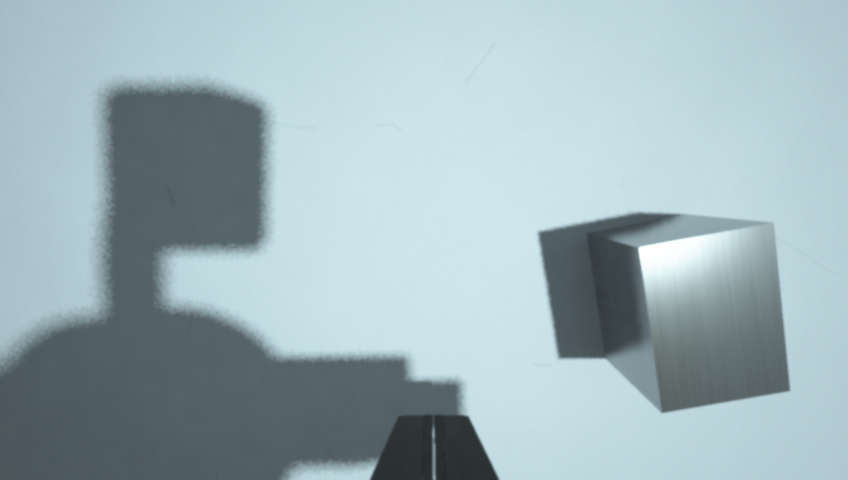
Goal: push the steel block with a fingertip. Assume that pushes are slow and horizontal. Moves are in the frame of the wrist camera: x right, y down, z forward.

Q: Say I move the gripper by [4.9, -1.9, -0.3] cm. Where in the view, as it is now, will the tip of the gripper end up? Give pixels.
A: [657, 339]

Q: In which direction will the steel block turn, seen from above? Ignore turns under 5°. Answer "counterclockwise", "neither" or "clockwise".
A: counterclockwise

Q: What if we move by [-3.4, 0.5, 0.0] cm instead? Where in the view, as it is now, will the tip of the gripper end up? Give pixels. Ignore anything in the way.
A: [282, 444]

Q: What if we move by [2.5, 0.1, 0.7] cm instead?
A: [536, 411]
